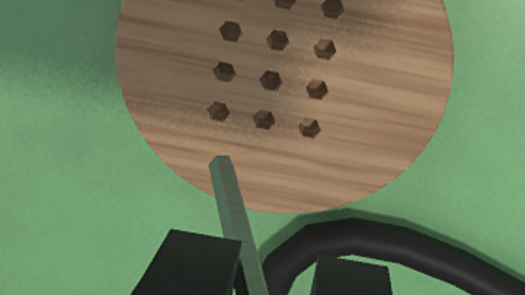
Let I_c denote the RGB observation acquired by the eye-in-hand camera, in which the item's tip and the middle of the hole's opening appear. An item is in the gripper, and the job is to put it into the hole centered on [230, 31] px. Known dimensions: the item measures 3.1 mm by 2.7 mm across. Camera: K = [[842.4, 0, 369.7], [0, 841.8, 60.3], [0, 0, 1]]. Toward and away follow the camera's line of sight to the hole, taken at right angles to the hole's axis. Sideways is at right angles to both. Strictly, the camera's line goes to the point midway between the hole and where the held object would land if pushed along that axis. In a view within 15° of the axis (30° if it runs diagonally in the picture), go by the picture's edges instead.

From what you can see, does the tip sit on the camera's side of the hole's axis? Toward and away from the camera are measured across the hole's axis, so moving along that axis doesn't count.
No
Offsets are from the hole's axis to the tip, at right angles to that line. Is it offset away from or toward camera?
Away
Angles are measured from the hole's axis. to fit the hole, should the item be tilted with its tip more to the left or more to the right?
right
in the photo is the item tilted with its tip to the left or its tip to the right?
left
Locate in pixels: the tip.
(221, 164)
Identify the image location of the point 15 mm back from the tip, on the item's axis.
(236, 227)
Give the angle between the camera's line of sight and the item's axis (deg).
27
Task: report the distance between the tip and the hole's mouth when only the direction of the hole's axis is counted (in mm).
41
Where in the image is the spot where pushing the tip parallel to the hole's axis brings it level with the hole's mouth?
(262, 55)
